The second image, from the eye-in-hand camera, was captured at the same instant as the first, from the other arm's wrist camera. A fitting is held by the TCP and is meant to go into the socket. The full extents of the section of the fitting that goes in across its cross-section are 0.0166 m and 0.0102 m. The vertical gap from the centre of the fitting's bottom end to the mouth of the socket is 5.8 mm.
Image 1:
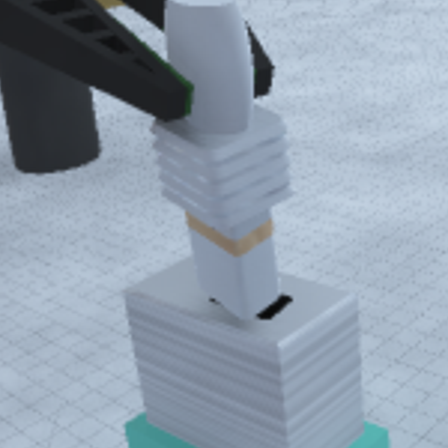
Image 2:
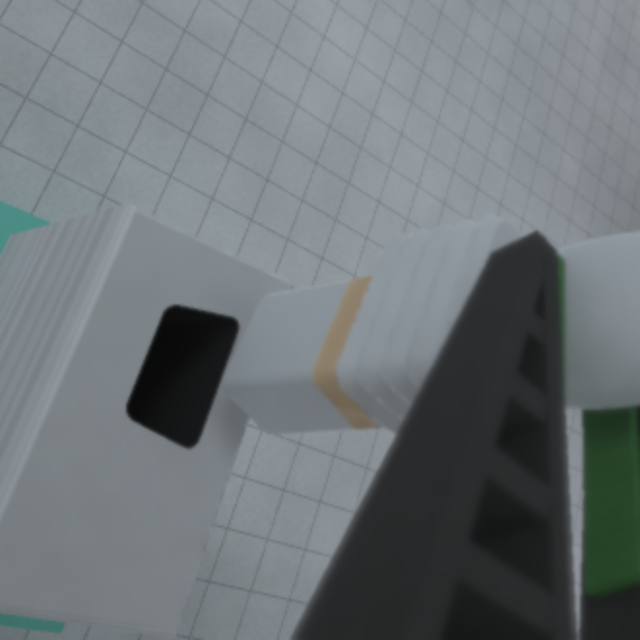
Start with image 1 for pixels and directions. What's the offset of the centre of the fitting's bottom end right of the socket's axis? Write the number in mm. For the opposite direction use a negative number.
-2.3
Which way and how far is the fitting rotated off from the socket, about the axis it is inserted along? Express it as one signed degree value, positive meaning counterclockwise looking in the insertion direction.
-12°
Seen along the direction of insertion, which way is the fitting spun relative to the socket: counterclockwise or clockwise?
It's spun clockwise.
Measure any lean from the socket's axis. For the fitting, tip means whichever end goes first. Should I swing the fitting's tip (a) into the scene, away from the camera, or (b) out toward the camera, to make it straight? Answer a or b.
b
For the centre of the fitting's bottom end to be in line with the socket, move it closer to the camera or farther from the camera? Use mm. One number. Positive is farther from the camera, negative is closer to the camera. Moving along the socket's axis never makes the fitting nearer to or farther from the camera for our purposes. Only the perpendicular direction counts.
7.7
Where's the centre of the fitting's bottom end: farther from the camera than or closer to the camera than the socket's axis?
closer
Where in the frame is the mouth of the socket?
(253, 300)
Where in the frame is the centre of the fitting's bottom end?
(240, 293)
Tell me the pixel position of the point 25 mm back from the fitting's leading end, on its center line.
(225, 181)
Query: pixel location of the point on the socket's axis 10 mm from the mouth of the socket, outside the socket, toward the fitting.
(248, 256)
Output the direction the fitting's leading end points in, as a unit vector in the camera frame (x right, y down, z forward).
[0.09, 0.87, 0.49]
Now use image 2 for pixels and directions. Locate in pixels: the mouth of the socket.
(183, 371)
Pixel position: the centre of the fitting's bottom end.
(268, 358)
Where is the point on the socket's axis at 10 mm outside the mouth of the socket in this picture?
(228, 369)
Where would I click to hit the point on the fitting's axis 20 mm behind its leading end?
(392, 343)
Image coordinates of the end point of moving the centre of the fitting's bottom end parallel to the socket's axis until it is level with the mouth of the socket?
(242, 359)
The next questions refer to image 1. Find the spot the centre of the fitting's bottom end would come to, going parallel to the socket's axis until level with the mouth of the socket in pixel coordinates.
(243, 319)
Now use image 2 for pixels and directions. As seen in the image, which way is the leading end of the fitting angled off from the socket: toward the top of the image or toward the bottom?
bottom
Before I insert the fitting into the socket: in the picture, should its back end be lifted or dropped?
Dropped
